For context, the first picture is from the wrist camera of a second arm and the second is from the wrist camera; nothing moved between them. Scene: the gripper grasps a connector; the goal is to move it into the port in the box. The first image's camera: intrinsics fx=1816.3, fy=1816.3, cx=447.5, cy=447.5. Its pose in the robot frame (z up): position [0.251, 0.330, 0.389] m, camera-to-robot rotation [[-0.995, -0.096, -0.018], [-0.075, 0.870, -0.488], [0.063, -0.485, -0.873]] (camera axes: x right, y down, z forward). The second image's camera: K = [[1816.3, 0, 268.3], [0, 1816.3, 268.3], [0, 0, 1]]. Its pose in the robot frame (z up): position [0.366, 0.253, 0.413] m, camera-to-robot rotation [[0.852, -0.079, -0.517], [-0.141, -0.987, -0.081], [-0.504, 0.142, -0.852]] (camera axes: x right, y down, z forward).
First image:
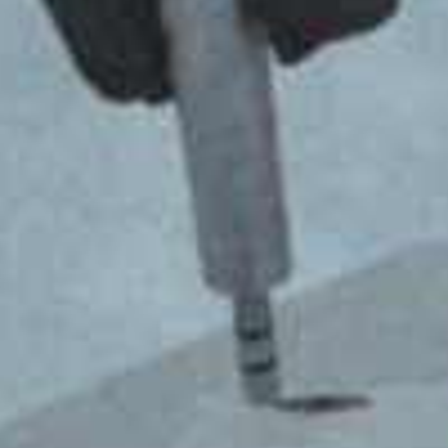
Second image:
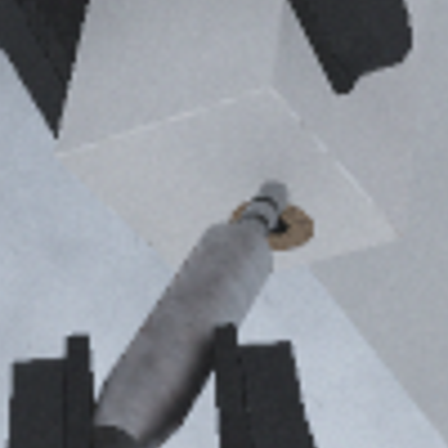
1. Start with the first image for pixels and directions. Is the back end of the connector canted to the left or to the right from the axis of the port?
left
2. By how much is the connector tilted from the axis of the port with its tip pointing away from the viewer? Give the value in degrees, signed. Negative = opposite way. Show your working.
If it were straight, the connector would be seen about 80° from end-on
It's seen about 54° from end-on
Its back end leans 80 - 54 = 26° toward the viewer, so its tip points away from the viewer
Answer: +26
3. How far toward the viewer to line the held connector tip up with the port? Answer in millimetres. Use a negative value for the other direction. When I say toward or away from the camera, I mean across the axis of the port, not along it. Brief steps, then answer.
The first image: tip at [263, 399], port at [321, 403]
The second image: tip at [275, 192], port at [272, 225]
Let g be the gap along the axis, d the offset away from the first image's camera, and s the offset to the right in the first image
s ≈ -5.4 mm
In the first image it looks 0.6 mm out along the axis: 0.98 g + 0.18 d = 0.6
In the second image it looks -0.1 mm across the axis (right is positive): 0.62 d - 0.78 s = -0.1
Solving: g = 1.9 mm, d = -7.0 mm
Answer: -7.0
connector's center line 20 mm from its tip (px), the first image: [239, 211]
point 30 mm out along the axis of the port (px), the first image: [306, 88]
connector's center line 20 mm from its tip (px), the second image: [217, 285]
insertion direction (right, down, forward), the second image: [0.12, -0.82, 0.56]
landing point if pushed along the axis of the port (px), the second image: [277, 178]
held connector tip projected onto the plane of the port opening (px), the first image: [264, 420]
